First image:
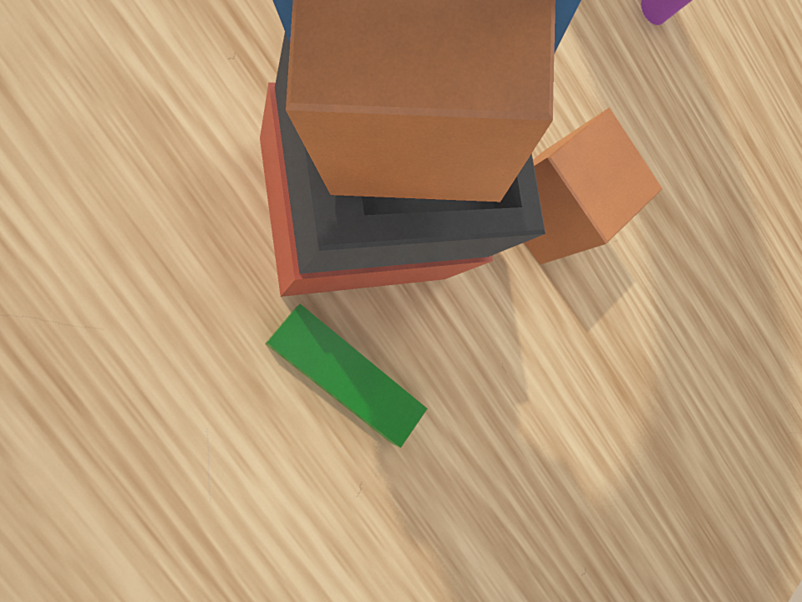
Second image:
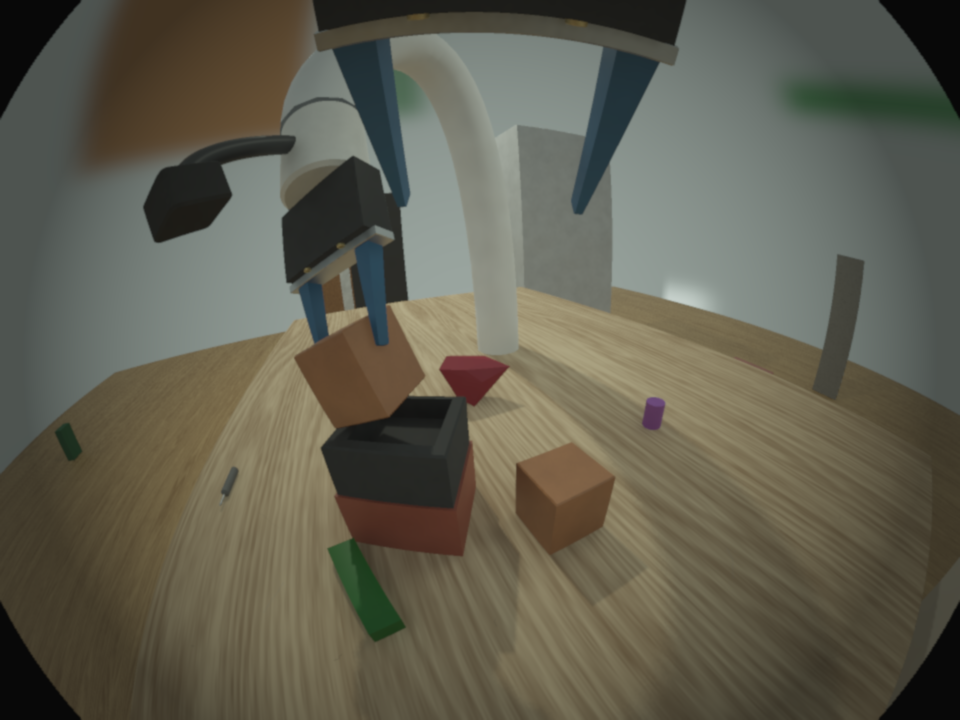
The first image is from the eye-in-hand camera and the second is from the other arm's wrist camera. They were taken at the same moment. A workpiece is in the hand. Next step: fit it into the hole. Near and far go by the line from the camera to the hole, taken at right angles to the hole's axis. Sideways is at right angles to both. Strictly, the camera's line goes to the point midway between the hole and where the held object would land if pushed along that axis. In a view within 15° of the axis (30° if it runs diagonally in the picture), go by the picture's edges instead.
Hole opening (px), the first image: (435, 126)
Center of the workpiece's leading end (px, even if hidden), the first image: (418, 117)
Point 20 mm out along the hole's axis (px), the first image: (464, 93)
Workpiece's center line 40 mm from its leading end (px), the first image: (422, 26)
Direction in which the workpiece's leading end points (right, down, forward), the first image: [0.01, 0.08, 1.00]
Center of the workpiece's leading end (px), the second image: (380, 403)
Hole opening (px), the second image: (402, 418)
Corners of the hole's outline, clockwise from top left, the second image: (379, 397), (452, 399), (434, 445), (346, 439)
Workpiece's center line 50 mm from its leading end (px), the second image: (341, 331)
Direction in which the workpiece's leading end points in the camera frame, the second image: [0.40, 0.87, 0.28]
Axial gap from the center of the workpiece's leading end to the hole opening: 12.5 mm
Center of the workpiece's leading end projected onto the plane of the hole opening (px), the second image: (384, 420)
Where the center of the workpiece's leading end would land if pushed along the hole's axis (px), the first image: (403, 136)
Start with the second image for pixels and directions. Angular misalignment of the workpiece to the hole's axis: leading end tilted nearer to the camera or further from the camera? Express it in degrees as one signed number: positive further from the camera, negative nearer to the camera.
-10
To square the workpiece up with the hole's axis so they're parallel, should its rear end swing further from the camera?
No
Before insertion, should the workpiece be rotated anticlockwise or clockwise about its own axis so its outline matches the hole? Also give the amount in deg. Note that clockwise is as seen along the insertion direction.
Anticlockwise, 11°
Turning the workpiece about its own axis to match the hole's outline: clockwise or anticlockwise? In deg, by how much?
Anticlockwise, 11°
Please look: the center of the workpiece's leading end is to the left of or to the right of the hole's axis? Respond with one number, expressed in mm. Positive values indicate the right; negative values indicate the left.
-11.8
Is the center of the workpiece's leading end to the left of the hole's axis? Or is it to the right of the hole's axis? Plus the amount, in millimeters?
Left, 11.8 mm
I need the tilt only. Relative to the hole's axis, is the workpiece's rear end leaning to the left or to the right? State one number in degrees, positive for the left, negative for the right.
18
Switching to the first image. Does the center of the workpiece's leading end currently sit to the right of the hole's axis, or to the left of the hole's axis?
Left
